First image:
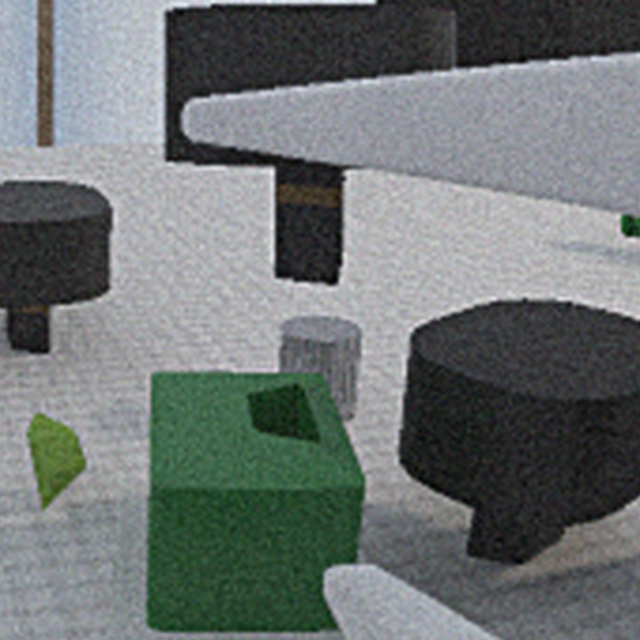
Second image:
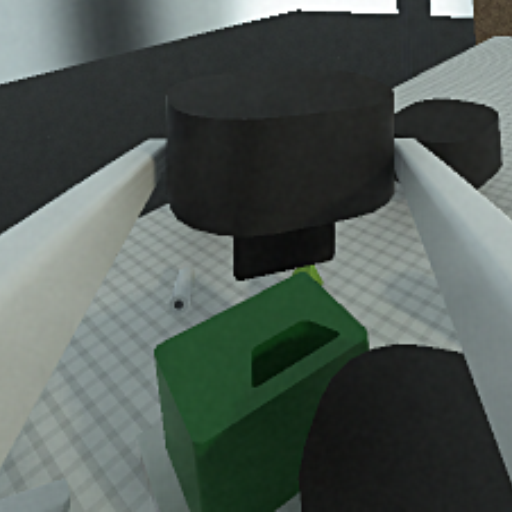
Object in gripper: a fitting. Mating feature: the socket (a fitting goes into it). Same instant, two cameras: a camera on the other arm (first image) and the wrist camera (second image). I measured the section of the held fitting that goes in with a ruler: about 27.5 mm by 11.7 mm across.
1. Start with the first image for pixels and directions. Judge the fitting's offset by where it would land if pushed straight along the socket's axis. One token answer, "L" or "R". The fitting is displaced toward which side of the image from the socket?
R

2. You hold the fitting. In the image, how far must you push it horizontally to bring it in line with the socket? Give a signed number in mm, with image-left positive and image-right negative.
+3.6 mm

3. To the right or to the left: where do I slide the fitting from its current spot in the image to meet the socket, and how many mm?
To the left, 3.6 mm

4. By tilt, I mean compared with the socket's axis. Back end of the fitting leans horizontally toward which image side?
Left

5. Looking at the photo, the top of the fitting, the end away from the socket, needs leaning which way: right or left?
right

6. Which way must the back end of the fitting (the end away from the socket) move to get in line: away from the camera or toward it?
Toward it
